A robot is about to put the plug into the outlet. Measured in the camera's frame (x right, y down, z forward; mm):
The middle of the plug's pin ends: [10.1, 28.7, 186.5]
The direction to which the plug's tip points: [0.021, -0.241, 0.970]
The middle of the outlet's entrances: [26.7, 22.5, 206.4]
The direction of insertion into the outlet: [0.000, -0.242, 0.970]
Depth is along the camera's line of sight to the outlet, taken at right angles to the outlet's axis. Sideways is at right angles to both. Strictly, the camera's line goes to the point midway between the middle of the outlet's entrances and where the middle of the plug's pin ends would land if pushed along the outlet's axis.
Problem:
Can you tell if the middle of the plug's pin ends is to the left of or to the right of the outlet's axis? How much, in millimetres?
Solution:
left, 16.4 mm
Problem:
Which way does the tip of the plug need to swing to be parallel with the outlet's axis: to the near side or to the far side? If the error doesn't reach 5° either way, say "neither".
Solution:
neither
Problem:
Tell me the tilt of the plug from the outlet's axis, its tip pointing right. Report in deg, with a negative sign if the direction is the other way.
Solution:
+1.1
